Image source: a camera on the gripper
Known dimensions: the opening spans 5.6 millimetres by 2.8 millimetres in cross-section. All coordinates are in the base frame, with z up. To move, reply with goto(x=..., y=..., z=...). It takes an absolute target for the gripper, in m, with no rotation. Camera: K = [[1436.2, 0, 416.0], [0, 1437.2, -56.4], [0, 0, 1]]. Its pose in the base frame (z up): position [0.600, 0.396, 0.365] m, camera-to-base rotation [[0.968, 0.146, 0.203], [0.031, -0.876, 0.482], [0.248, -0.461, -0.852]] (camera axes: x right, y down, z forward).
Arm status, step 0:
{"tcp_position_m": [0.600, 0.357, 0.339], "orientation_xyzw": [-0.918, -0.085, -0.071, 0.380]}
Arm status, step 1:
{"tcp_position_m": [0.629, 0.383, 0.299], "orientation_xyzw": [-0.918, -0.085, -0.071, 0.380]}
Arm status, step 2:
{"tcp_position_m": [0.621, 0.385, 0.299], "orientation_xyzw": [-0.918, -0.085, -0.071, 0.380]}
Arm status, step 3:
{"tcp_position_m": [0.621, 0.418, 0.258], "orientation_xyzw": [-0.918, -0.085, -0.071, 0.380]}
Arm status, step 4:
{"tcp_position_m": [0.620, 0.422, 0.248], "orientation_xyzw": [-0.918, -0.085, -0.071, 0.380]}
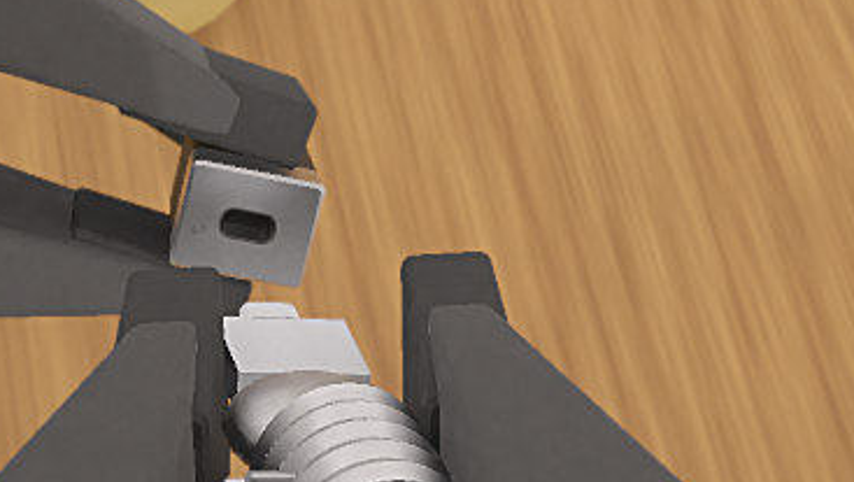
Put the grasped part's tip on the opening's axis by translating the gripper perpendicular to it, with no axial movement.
goto(x=0.619, y=0.423, z=0.249)
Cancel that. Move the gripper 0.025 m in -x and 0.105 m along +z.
goto(x=0.595, y=0.422, z=0.353)
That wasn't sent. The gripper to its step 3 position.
goto(x=0.621, y=0.418, z=0.258)
